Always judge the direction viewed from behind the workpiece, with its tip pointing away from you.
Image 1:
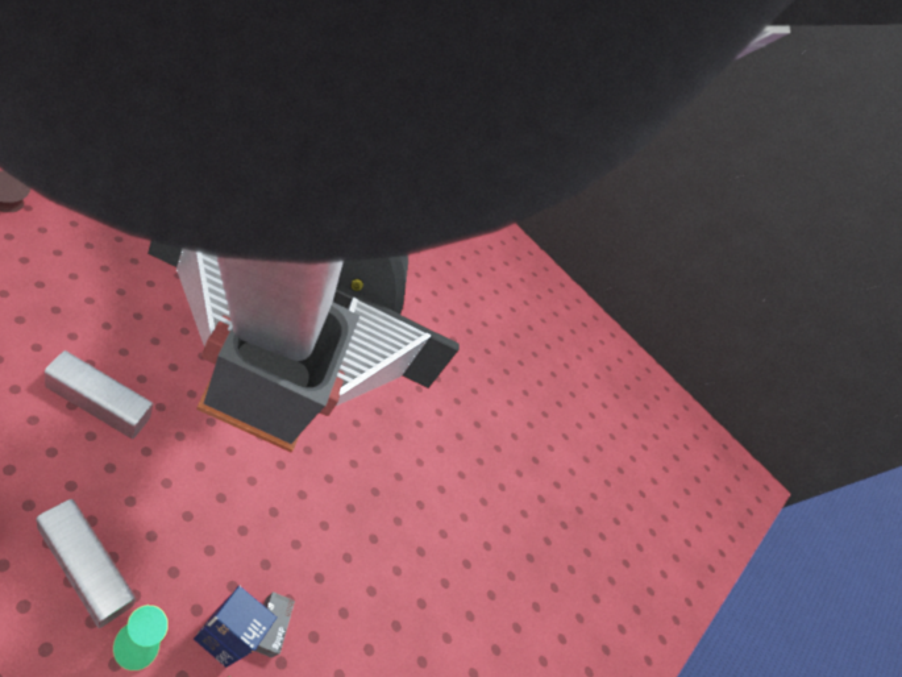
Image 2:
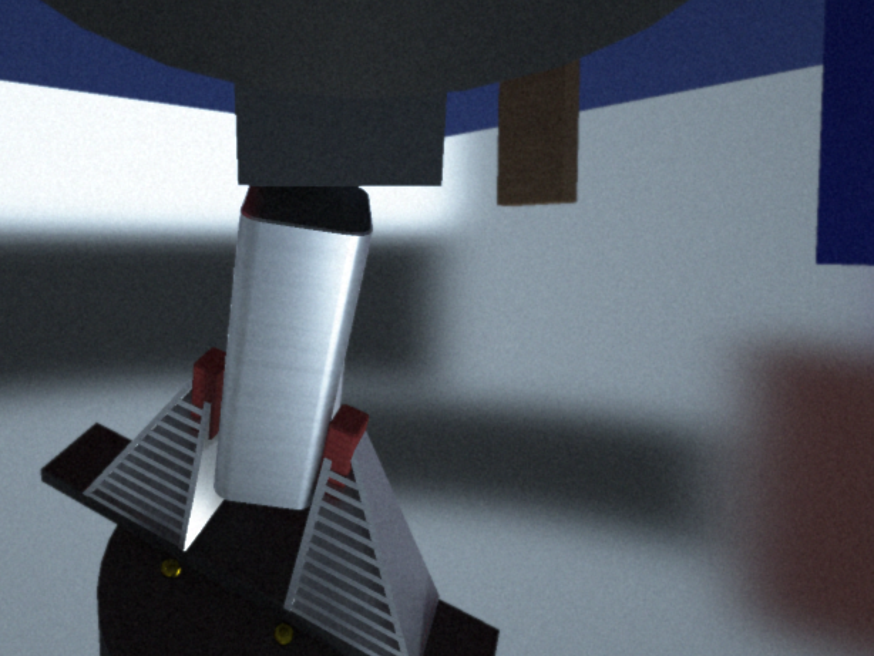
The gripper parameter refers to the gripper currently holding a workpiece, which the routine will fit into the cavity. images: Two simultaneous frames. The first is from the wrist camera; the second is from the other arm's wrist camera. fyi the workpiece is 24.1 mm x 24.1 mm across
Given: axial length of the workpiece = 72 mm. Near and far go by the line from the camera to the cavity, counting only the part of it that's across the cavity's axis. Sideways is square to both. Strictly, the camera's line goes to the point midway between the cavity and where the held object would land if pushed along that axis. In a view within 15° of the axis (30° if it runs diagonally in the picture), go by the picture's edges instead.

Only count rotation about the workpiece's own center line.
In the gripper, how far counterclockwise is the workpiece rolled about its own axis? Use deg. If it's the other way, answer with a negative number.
-23

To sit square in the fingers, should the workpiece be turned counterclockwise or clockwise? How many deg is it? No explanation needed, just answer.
counterclockwise, 23°
